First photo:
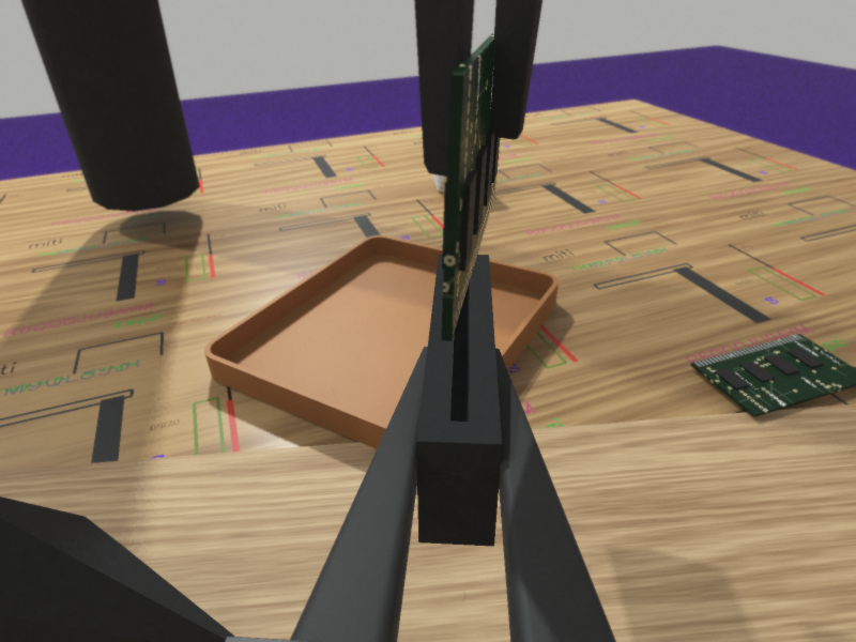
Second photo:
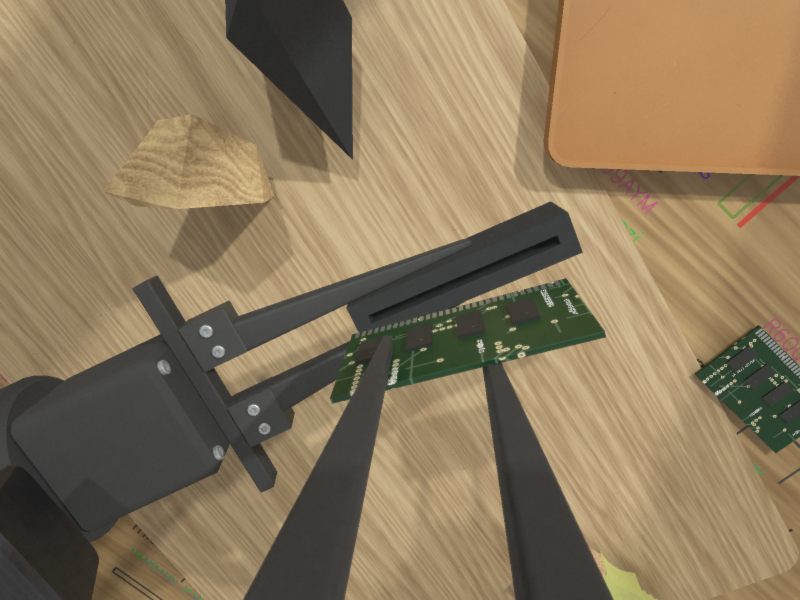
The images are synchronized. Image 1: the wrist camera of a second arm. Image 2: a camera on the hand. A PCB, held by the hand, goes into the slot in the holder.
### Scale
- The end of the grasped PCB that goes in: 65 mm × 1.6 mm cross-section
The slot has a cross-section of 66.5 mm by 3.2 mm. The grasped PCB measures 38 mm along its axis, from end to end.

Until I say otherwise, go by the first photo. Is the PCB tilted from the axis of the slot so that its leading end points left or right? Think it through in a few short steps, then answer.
Leading end at (473, 253)
30 mm back along its center line: (484, 94)
If it were straight, that would be at (479, 93)
The difference has a component of 4.7 px right
At about 5.81 px/mm, that's 4.7 / 5.81 = 0.8 mm
Its rear end leans asin(0.8 / 30) = 2° that way, so its leading end points left
Answer: left

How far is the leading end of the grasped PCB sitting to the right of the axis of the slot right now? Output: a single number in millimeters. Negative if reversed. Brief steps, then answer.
Leading end at (473, 253), slot at (461, 324)
Gap along the axis ≈ 18.6 mm
Pushed straight in, it lands at (471, 333)
Its miss has a component of 9.5 px right
Scale that way ≈ 4.59 px/mm
Offset = 9.5 / 4.59 = 2.1 mm
Answer: +2.1

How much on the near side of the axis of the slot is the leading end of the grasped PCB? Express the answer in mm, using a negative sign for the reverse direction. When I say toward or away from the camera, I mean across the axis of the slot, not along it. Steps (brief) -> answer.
The first photo: leading end at (473, 253), slot at (461, 324)
The second photo: leading end at (456, 309), slot at (461, 281)
Let g be the gap along the axis, d the offset away from the first photo's camera, and s the offset to the right in the first photo
s ≈ 2.1 mm
In the first photo it looks 14.2 mm out along the axis: 0.86 g + 0.5 d = 14.2
In the second photo it looks -3.3 mm across the axis (right is positive): 0.99 d + 0.17 s = -3.3
Solving: g = 18.7 mm, d = -3.7 mm
Answer: +3.7

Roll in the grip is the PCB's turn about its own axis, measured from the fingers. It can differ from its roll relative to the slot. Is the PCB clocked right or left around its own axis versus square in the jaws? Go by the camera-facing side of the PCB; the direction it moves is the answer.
right

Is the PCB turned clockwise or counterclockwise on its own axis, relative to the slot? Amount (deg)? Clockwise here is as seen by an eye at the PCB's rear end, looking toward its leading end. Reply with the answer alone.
8° clockwise

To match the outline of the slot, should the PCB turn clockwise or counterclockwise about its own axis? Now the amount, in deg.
8° counterclockwise

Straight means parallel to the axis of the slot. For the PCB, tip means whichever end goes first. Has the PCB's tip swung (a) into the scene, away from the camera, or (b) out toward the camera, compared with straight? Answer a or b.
a

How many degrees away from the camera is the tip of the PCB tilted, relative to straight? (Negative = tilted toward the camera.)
2°
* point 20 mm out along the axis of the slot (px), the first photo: (464, 239)
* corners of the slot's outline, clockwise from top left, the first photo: (457, 262), (469, 262), (468, 421), (450, 421)
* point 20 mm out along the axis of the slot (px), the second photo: (465, 300)
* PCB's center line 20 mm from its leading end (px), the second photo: (459, 337)
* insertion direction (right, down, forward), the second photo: [0.05, -0.32, 0.95]
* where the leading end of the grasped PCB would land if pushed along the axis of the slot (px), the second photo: (453, 290)

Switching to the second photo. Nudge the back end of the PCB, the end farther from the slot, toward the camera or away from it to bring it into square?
Toward the camera

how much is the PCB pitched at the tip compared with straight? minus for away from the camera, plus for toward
+2°

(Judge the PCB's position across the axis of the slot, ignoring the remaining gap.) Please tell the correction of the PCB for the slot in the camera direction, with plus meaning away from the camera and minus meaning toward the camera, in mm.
-2.8 mm

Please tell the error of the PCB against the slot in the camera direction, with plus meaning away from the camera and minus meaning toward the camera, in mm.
+2.8 mm
